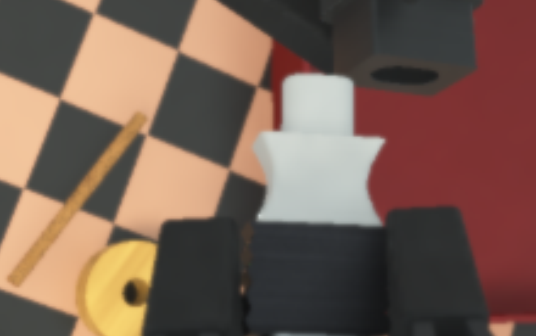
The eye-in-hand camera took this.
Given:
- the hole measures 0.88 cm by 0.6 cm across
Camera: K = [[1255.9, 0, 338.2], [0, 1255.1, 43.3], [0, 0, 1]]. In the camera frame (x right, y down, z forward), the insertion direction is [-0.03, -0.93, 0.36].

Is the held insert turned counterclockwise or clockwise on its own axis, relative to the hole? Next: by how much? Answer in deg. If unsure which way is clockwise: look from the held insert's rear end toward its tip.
15° counterclockwise
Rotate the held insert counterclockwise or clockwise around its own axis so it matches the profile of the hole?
Clockwise
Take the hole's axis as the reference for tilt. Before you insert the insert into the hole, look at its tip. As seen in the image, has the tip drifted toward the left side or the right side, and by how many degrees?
The right side, 3 degrees
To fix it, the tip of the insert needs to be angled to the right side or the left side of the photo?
It needs to be angled to the left side.
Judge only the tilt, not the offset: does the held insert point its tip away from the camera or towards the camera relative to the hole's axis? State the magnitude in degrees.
3° towards
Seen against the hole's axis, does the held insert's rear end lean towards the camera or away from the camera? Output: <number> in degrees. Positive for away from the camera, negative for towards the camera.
+3
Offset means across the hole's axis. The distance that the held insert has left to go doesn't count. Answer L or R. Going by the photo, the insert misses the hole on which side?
L
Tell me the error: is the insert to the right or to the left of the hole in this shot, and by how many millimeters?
To the left, 10.5 millimeters
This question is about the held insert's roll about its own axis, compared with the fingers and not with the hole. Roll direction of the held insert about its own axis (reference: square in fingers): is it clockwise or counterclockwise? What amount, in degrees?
10° clockwise
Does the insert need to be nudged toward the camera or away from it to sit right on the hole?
Away from it
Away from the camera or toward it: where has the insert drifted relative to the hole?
Toward it
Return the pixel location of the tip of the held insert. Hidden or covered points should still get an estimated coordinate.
x=318, y=81
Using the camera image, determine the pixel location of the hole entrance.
x=405, y=76
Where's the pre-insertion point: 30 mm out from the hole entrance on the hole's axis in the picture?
x=418, y=321
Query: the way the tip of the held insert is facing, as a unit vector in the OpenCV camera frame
[0.01, -0.95, 0.31]
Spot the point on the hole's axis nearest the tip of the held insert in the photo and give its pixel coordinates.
x=405, y=92
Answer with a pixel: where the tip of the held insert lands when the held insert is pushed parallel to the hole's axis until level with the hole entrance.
x=318, y=64
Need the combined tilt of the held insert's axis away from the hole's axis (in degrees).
4
